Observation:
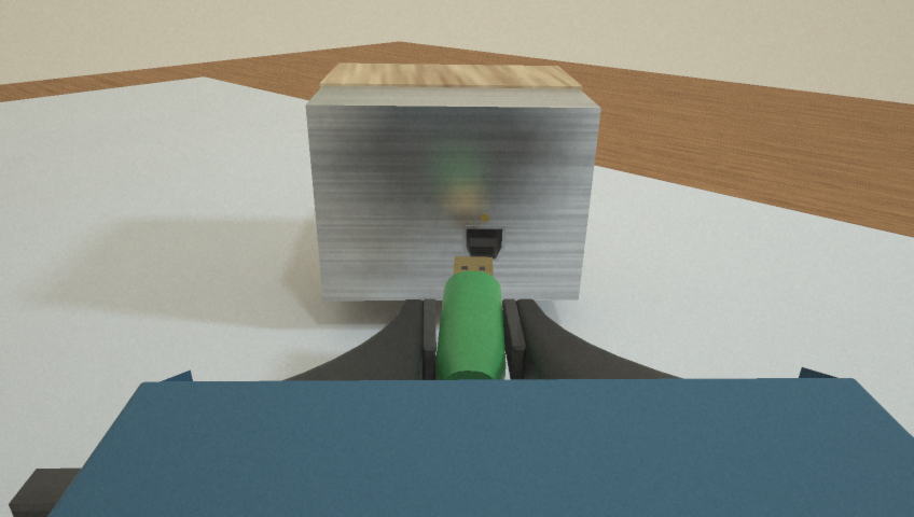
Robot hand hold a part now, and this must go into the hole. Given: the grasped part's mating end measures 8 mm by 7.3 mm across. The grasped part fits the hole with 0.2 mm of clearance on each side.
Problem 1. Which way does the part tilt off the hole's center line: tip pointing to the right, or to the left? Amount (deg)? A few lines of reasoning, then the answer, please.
Tip at (473, 271)
30 mm back along its center line: (470, 351)
If it were straight, that would be at (482, 351)
The difference has a component of 11.9 px to the left
At about 5.87 px/mm, that's 11.9 / 5.87 = 2.0 mm
Its rear end leans asin(2.0 / 30) = 4° that way, so its tip points to the right
Answer: 4° right

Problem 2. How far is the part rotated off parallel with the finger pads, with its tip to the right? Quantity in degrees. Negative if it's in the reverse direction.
4

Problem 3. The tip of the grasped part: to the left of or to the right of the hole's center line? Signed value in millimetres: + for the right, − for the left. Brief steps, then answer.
Tip at (473, 271), hole at (483, 243)
Gap along the axis ≈ 14.9 mm
Pushed straight in, it lands at (469, 243)
Its miss has a component of 14.0 px to the left
Scale that way ≈ 4.24 px/mm
Offset = 14.0 / 4.24 = 3.3 mm
Answer: -3.3

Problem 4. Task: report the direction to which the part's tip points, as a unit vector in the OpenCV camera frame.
[0.03, -0.44, 0.90]

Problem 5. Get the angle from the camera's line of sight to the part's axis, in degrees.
27
